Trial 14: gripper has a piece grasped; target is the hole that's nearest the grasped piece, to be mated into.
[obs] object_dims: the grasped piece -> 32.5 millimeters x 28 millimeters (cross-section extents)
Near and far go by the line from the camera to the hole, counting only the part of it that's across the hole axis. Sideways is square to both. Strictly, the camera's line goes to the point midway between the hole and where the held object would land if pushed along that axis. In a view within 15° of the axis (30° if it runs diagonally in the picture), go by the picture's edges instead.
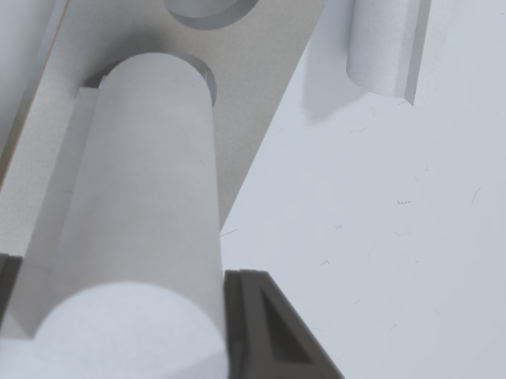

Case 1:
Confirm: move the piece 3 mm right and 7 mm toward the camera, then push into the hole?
Not yet. That move goes the wrong way. Swing the piece's tail end 13° right and 18° away from the camera, pivoting on its tip. Turn it 16° clockwise, as seen from its tail end. Shift the piece 3 mm right and 7 mm away from the camera. Then push it straight in.
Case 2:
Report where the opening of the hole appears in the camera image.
(165, 100)
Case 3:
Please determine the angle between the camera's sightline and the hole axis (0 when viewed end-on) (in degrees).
37
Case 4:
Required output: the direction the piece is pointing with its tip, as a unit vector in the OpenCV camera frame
[-0.01, -0.28, 0.96]
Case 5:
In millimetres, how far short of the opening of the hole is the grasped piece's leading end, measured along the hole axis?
9 mm
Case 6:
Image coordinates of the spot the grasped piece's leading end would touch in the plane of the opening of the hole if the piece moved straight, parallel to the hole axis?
(144, 88)
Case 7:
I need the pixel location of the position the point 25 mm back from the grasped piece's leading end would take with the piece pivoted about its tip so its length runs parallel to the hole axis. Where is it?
(188, 164)
